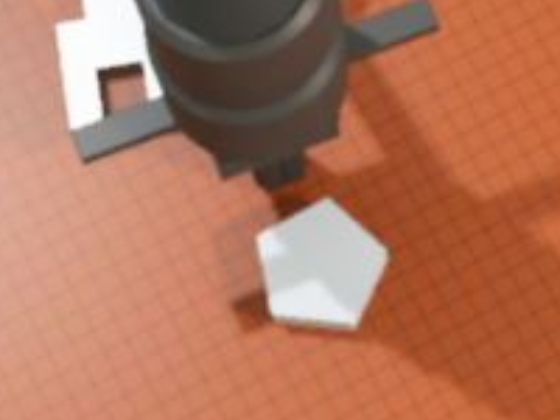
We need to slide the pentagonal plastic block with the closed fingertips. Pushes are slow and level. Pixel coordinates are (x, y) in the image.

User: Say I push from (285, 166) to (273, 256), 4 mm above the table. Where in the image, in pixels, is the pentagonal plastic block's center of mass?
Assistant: (320, 268)

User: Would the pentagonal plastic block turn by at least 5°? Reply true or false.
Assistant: true
